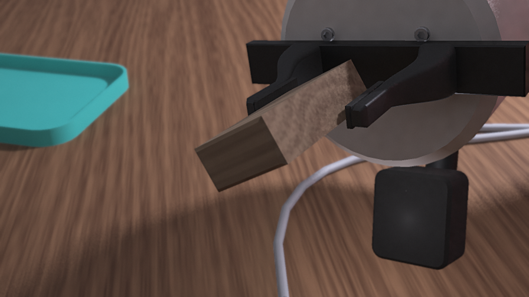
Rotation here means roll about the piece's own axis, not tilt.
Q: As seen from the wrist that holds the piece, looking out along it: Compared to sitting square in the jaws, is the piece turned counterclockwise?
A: no
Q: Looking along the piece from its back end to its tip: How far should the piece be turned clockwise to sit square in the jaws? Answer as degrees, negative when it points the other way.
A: -25
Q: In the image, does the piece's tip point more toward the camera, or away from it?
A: toward
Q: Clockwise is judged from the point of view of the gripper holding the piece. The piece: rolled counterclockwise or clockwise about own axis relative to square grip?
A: clockwise
